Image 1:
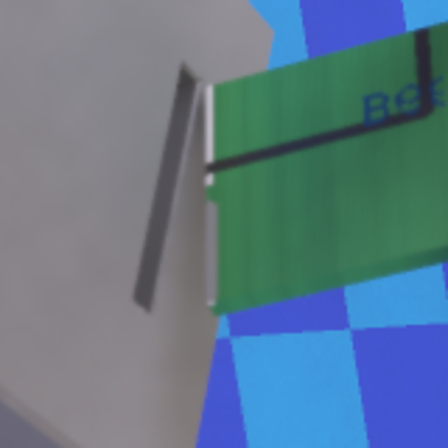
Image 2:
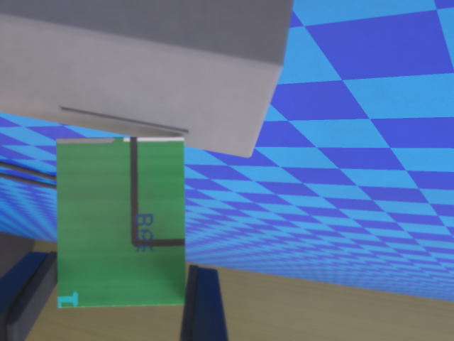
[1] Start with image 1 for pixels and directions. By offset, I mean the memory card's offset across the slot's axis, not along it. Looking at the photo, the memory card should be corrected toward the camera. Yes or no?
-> Yes
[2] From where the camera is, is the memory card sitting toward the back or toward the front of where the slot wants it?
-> back
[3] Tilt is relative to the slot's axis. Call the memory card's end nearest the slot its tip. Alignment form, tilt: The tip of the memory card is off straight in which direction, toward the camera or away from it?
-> The tip is off straight by 17° toward the camera.
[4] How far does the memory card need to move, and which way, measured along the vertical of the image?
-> 1.9 mm toward the top
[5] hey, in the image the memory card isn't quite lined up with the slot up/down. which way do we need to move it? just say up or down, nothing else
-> up
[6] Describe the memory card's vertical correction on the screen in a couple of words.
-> Move it up
